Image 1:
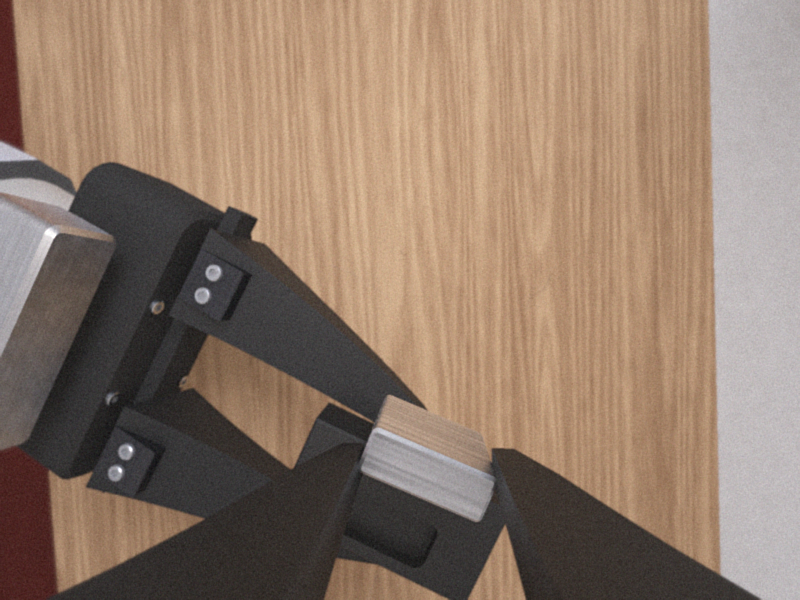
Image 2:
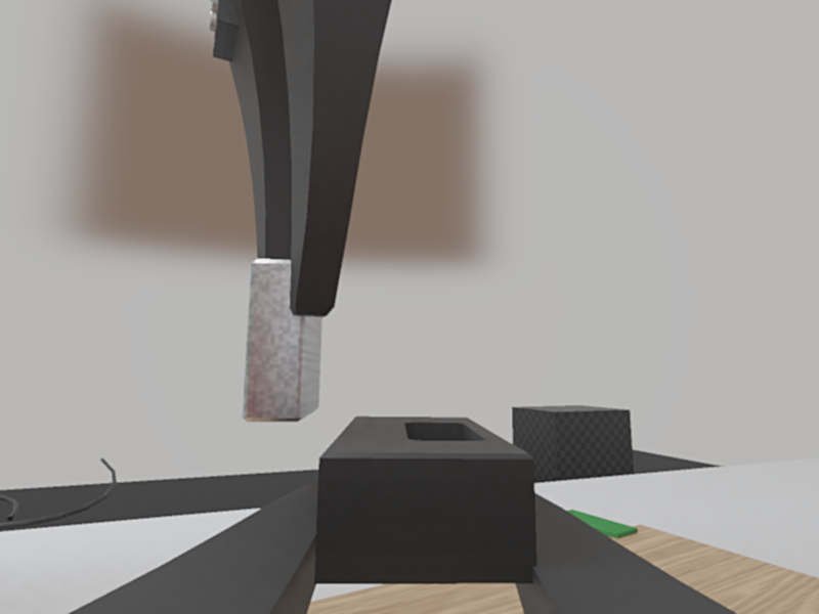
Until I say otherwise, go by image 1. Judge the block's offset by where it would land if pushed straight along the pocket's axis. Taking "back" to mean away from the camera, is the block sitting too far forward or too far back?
too far forward

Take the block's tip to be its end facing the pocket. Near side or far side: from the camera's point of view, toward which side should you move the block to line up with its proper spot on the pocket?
Far side

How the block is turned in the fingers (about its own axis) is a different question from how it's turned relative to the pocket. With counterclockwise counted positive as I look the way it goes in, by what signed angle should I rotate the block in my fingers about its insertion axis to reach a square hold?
22°

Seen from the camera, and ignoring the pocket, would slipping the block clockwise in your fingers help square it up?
No

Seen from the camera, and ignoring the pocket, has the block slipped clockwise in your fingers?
Yes

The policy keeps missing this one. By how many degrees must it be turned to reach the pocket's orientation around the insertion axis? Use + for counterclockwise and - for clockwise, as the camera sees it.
-2°

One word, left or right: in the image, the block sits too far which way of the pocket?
right

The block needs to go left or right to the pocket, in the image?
Left

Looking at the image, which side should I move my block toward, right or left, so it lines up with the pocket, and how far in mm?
Left, 10.0 mm
